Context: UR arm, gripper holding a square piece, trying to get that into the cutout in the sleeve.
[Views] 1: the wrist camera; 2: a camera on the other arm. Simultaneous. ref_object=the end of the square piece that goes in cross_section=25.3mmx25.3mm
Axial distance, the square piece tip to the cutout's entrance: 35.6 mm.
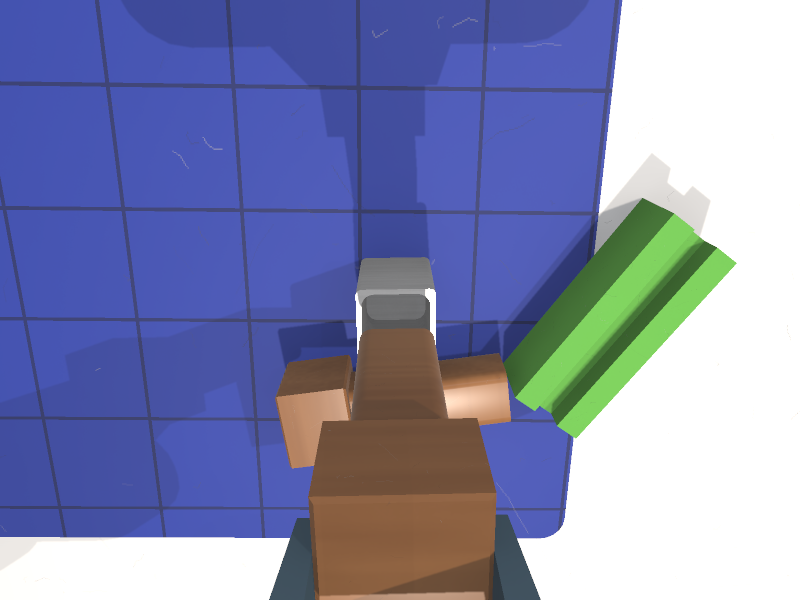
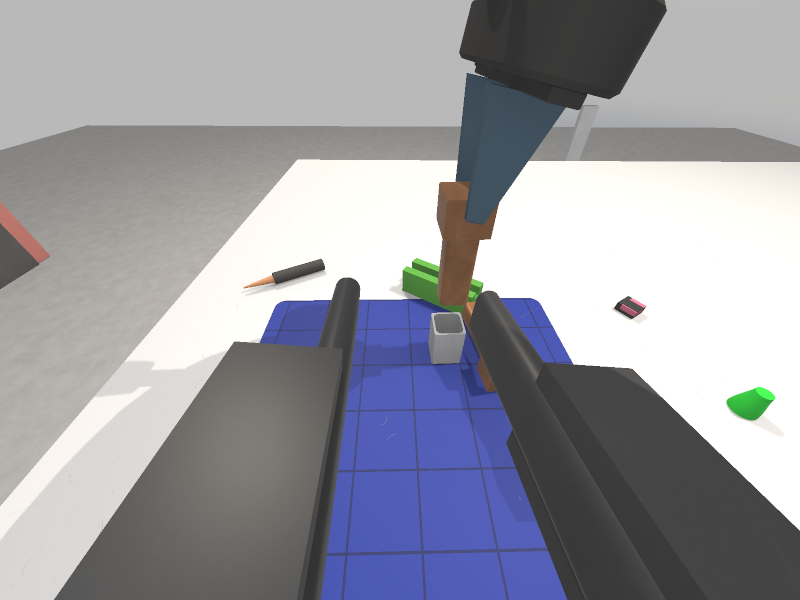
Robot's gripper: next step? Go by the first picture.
Move the square piece 0.6 mm away from the viewer. Then push it straight in.
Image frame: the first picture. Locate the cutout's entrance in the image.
(396, 326)
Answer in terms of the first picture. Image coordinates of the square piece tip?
(397, 363)
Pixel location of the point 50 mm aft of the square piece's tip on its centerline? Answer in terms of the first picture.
(399, 441)
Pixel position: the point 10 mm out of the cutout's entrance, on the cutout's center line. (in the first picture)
(396, 336)
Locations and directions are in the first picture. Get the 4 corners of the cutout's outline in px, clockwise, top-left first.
(360, 294), (430, 293), (430, 357), (363, 358)
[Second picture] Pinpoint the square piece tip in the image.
(451, 296)
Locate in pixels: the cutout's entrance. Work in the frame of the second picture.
(448, 323)
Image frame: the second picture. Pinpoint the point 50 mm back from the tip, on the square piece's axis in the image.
(458, 249)
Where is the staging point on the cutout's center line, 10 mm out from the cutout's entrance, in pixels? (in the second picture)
(449, 316)
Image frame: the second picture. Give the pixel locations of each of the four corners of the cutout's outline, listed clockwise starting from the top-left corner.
(433, 314), (458, 313), (464, 332), (436, 333)
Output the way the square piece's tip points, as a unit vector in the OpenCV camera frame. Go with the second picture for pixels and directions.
[0.00, 0.75, 0.66]
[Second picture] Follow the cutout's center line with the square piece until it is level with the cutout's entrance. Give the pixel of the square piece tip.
(447, 323)
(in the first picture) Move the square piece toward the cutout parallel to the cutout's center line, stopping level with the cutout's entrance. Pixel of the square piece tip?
(396, 325)
